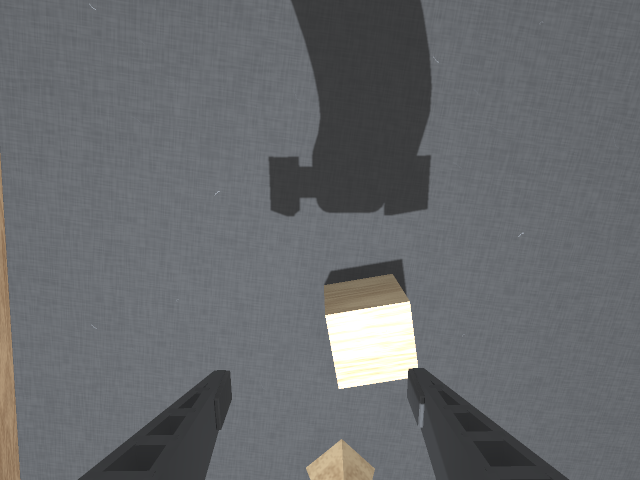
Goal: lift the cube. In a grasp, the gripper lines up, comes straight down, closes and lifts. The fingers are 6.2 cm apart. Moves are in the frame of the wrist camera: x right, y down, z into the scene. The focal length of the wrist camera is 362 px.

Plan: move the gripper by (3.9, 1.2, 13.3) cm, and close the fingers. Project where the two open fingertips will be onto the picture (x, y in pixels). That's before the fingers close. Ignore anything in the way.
(331, 327) and (417, 326)

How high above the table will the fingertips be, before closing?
3.4 cm

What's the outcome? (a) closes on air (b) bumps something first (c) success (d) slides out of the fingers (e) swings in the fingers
b

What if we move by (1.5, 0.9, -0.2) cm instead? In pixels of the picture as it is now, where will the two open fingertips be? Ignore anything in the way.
(273, 413) and (451, 411)

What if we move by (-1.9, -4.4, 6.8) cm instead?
(227, 252) and (342, 251)

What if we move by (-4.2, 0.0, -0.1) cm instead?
(110, 385) and (288, 383)

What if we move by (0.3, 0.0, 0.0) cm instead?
(239, 384) and (415, 382)

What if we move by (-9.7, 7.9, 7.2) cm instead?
(86, 476) and (199, 474)

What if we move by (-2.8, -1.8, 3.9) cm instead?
(191, 312) and (326, 311)

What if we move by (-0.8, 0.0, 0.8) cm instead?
(214, 375) and (379, 374)
